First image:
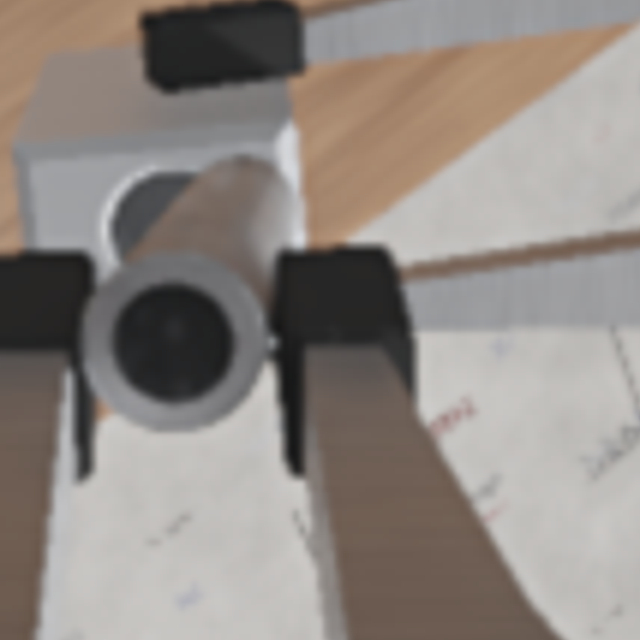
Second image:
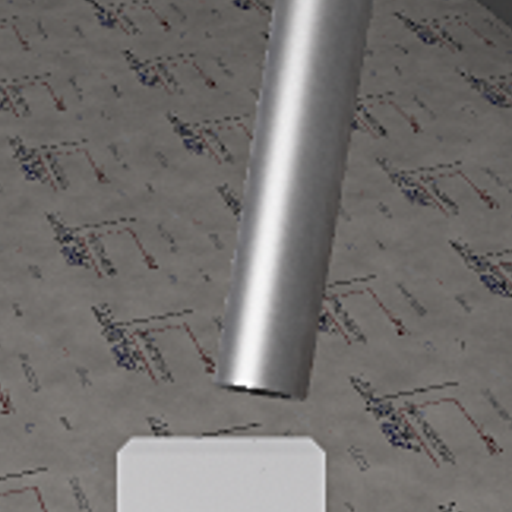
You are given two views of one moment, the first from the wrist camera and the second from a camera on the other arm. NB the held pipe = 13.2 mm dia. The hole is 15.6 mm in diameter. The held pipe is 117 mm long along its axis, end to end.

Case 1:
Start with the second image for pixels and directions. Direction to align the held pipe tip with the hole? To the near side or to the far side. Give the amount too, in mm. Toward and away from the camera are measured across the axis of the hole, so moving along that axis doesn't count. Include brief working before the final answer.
The second image: tip at [259, 392], hole at [234, 438]
The first image: tip at [242, 210], hole at [171, 232]
Let g be the gap along the axis, d the offset away from the second image's camera, and s the offset to the right in the second image
s ≈ 3.6 mm
In the second image it looks 6.3 mm out along the axis: 1.0 g - 0.01 d = 6.3
In the first image it looks 8.0 mm across the axis (right is positive): -0.99 d - 0.17 s = 8.0
Solving: g = 6.2 mm, d = -8.7 mm
Answer: 8.7 mm to the far side
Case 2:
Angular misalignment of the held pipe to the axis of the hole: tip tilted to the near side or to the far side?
near side
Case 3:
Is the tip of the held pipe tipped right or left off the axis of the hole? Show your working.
Tip at [259, 392]
30 mm back along its center line: [296, 171]
If it were straight, that would be at [260, 167]
The difference has a component of 35.4 px right
At about 7.36 px/mm, that's 35.4 / 7.36 = 4.8 mm
Its tail end leans asin(4.8 / 30) = 9° that way, so its tip points left
Answer: left
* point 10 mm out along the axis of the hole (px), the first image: [169, 253]
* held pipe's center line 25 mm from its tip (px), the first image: [232, 229]
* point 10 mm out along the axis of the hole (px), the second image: [234, 368]
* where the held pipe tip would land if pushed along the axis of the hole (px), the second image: [259, 437]
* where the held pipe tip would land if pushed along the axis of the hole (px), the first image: [242, 198]
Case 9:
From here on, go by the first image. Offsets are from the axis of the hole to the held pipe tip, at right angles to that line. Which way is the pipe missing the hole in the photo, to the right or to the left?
It's missing it to the right.
